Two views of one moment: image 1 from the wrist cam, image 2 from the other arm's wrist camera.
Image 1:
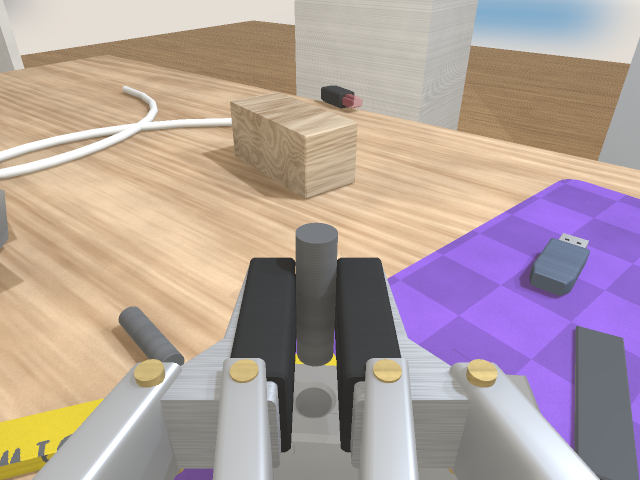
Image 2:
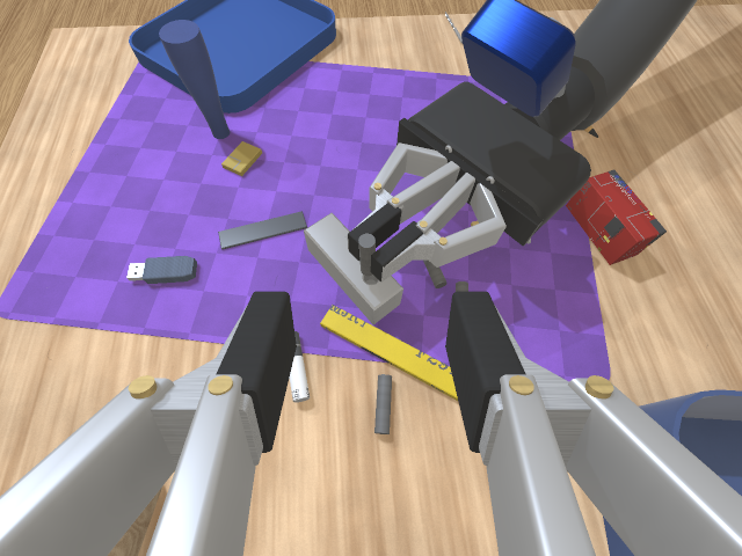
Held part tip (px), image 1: [315, 353]
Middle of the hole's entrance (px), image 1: [313, 399]
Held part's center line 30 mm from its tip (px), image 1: [316, 250]
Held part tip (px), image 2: [367, 269]
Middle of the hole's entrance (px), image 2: [371, 277]
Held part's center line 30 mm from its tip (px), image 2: [367, 244]
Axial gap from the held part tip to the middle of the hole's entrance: 13.7 mm
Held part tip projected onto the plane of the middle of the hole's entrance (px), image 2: [367, 279]
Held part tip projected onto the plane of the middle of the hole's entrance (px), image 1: [315, 390]
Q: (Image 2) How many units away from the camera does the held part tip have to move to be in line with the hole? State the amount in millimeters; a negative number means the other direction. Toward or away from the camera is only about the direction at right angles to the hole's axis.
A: 1.8
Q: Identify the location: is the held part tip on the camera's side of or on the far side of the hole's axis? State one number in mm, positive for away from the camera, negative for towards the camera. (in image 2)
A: -1.8
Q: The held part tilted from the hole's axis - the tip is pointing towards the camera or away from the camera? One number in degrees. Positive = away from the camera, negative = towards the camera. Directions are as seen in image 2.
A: 1
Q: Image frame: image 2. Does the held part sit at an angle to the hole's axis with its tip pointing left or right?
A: Right
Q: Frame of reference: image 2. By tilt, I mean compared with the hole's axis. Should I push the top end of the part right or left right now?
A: Right
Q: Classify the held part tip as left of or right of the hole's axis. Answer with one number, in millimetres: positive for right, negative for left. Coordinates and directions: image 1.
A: 0.4
